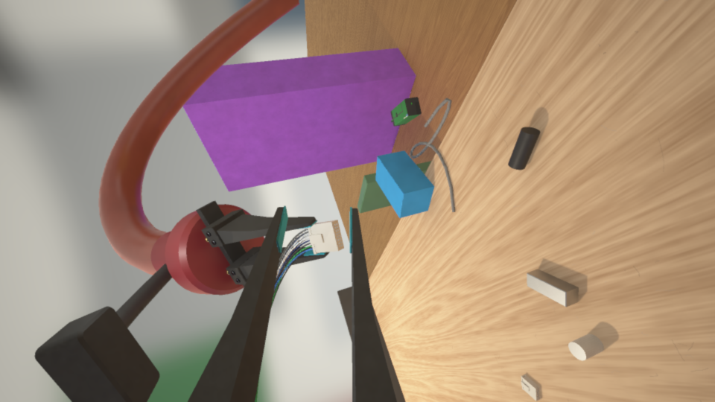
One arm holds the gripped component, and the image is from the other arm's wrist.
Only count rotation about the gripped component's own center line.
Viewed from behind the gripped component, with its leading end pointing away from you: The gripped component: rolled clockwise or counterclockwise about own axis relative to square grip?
Counterclockwise

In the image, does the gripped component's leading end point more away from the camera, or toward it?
Toward

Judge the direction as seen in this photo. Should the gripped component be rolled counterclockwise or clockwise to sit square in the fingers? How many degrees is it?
Counterclockwise, 18°

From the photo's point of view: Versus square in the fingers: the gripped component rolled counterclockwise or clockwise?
Clockwise
